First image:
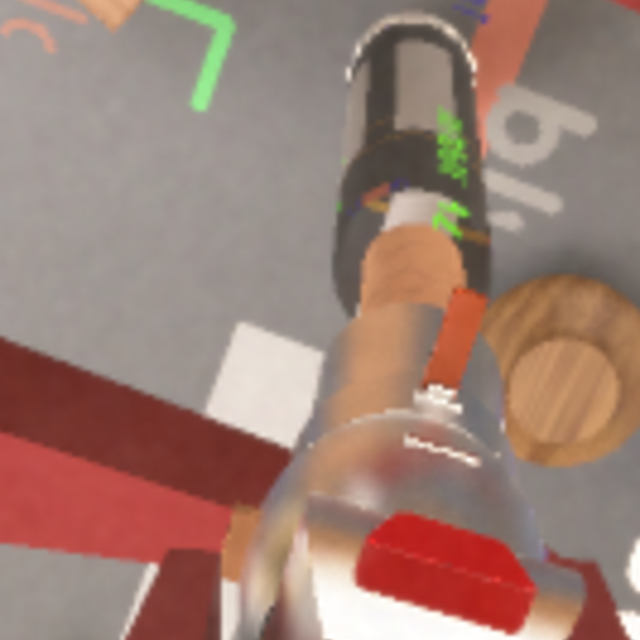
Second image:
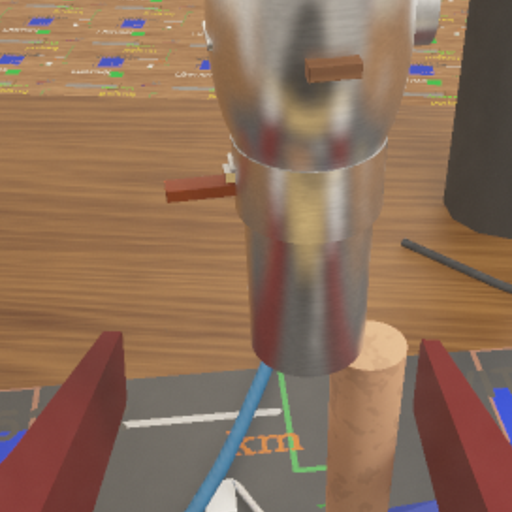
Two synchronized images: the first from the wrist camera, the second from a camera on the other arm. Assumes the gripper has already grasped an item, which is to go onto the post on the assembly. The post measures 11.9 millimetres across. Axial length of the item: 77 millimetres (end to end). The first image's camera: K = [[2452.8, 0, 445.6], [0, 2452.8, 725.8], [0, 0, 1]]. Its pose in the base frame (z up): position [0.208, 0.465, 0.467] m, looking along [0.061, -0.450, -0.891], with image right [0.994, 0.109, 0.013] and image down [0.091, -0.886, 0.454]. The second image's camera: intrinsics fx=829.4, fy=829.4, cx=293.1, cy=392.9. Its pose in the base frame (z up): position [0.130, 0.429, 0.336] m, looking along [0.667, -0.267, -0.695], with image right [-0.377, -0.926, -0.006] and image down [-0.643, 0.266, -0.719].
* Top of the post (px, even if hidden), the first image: [414, 483]
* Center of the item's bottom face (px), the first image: [410, 391]
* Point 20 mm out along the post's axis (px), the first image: [414, 568]
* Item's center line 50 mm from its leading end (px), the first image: [393, 614]
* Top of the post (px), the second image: [369, 344]
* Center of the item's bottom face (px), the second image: [307, 338]
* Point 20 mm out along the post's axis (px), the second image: [377, 236]
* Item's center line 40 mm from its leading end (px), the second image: [309, 73]
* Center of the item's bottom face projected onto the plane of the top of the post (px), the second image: [307, 369]
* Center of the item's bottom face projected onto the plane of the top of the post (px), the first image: [410, 369]
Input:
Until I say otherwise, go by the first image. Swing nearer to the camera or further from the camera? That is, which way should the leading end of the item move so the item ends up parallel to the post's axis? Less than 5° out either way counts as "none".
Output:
none
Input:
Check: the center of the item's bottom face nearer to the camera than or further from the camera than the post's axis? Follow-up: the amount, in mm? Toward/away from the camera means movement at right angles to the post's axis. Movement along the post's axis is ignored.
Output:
Nearer, 11.2 mm
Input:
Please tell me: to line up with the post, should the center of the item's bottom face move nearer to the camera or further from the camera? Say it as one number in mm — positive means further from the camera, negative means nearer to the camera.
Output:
+11.2
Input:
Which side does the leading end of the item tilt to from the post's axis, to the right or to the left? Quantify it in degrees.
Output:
Right, 1°
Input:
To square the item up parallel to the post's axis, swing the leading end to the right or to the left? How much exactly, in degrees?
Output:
Left, 1°
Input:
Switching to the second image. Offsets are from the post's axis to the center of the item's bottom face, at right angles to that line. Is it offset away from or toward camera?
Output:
Toward
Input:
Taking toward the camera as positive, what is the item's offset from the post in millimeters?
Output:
6.2 mm
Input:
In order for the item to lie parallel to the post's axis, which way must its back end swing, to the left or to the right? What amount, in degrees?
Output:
0°
